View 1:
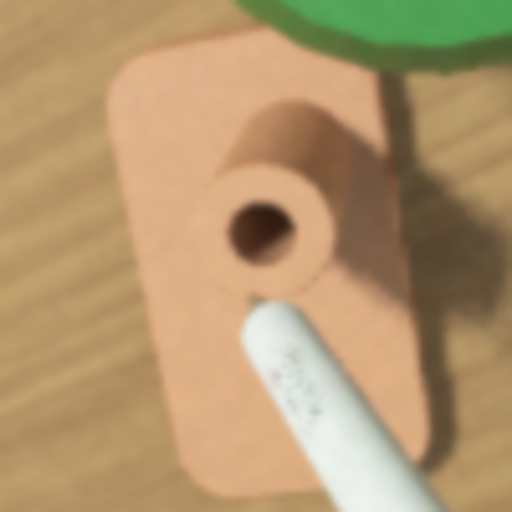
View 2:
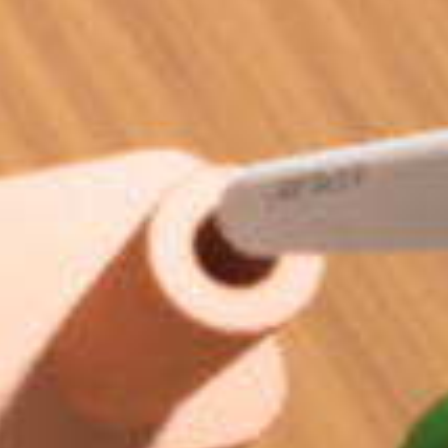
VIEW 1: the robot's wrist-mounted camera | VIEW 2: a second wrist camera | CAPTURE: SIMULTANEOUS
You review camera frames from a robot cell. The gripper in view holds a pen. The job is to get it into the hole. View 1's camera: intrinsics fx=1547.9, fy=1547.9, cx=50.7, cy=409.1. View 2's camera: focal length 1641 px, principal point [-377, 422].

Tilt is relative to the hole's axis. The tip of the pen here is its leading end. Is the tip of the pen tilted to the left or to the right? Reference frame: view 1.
The tip is tilted to the left.
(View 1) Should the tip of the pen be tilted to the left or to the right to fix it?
The tip should be tilted to the right.
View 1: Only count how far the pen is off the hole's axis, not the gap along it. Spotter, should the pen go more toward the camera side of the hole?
Yes
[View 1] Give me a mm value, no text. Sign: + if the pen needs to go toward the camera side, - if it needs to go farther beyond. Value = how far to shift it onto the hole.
6.0
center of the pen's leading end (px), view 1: [252, 296]
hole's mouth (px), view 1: [262, 235]
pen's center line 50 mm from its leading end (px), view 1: [341, 431]
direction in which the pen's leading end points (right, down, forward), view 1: [-0.09, -0.39, 0.92]
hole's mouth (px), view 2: [236, 247]
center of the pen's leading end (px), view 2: [214, 214]
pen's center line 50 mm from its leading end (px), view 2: [400, 196]
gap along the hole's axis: 11.0 mm
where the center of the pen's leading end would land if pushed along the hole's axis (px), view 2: [184, 246]
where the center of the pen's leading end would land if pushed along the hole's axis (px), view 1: [260, 274]
